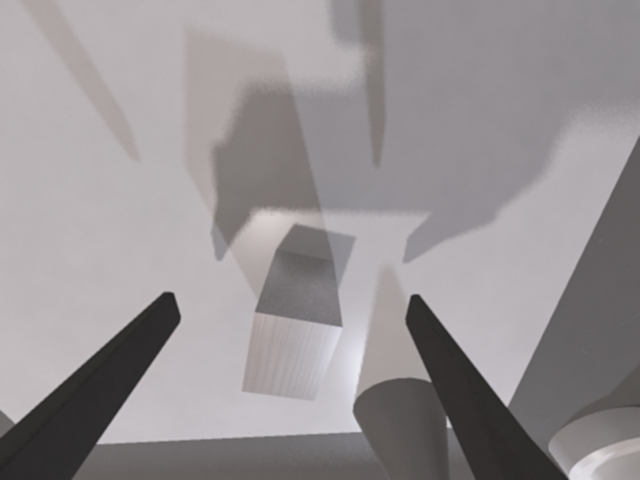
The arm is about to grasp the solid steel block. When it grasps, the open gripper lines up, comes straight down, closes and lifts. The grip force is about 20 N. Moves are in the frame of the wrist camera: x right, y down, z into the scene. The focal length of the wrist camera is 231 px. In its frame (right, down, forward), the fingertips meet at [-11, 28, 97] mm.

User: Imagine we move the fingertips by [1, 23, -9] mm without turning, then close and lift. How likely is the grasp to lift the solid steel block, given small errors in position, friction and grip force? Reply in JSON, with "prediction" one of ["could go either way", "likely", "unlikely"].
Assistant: {"prediction": "unlikely"}

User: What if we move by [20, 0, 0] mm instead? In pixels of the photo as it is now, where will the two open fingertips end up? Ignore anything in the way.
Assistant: [226, 305] and [455, 307]

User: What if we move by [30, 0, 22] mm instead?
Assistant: [264, 292] and [449, 294]

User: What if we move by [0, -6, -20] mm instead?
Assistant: [140, 304] and [431, 306]
